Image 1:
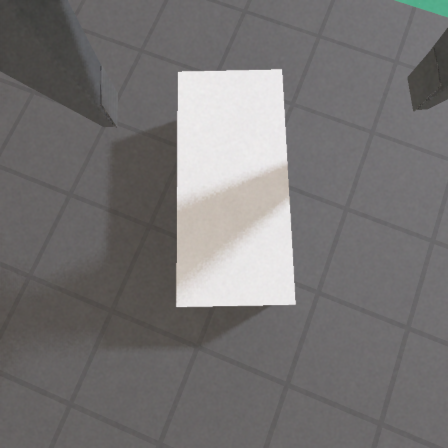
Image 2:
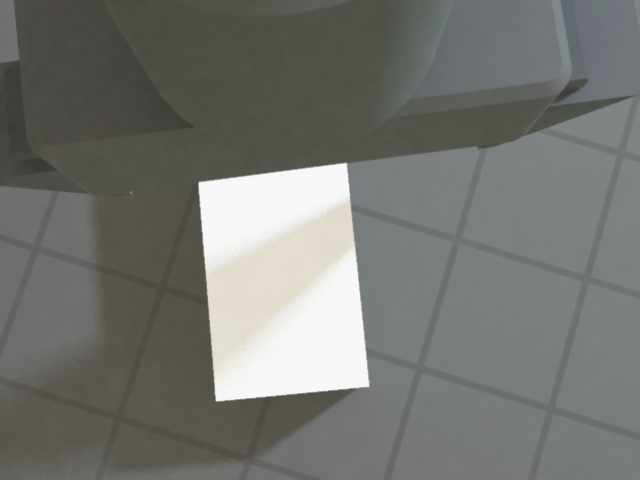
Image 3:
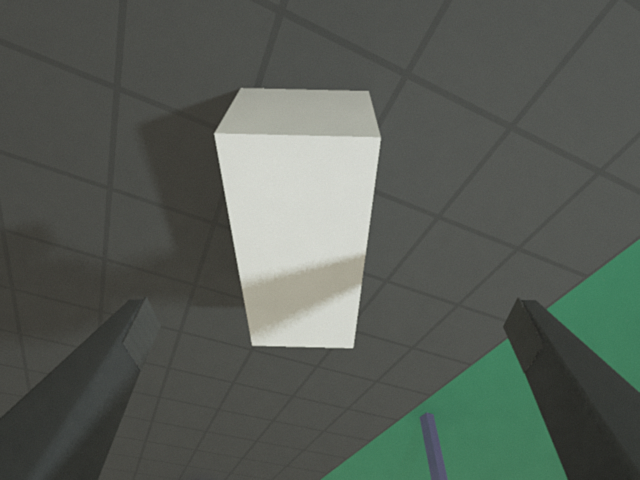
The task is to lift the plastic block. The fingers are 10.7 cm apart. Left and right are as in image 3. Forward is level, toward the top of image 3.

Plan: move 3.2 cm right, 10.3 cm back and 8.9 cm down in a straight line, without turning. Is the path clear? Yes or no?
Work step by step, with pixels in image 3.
Path of the gripper's tip: [329, 312] to [374, 304]
Height above the table: 8.1 cm to -0.8 cm
After 6.8 cm, a finger hits the plastic block at [249, 326].
Answer: No
